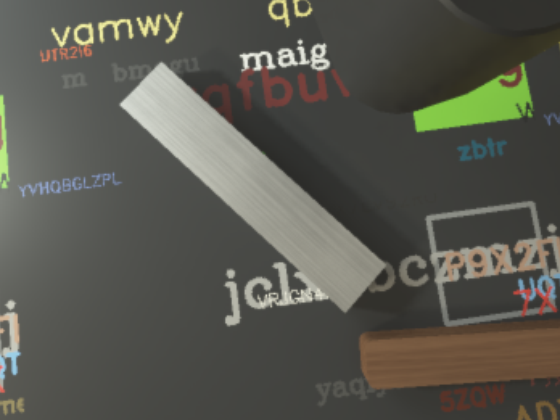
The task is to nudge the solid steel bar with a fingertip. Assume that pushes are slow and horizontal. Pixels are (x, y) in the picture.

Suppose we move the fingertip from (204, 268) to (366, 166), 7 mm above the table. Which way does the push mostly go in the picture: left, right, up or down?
right

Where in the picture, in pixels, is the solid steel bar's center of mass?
(251, 184)

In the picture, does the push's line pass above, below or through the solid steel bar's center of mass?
Below it

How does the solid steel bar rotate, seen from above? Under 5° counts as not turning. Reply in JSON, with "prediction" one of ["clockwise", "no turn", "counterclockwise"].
{"prediction": "counterclockwise"}
